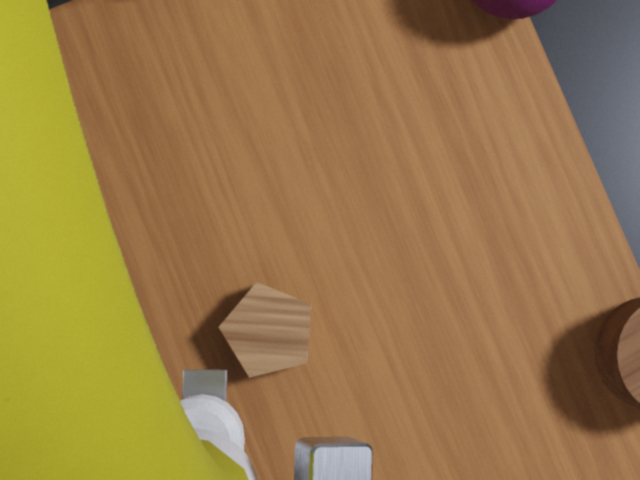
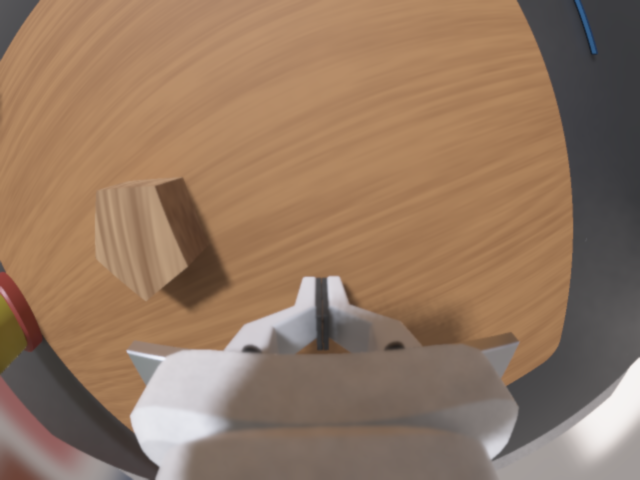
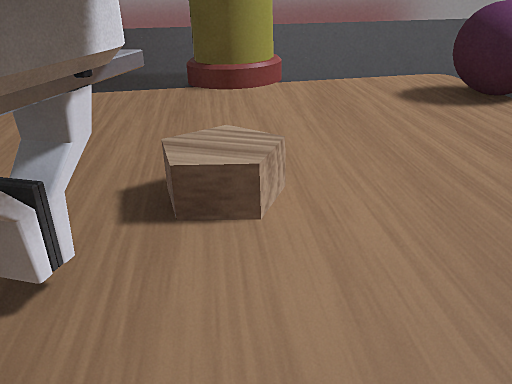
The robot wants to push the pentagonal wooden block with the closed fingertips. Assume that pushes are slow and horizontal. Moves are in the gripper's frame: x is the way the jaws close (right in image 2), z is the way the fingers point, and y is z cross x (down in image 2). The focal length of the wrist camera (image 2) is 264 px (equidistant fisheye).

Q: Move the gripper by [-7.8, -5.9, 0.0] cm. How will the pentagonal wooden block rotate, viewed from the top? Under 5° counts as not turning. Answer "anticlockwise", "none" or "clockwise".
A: anticlockwise

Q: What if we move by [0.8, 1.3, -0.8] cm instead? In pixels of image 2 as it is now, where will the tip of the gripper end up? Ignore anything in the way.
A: [340, 327]

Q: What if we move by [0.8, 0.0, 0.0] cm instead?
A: [339, 293]

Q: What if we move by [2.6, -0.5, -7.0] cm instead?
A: [436, 422]
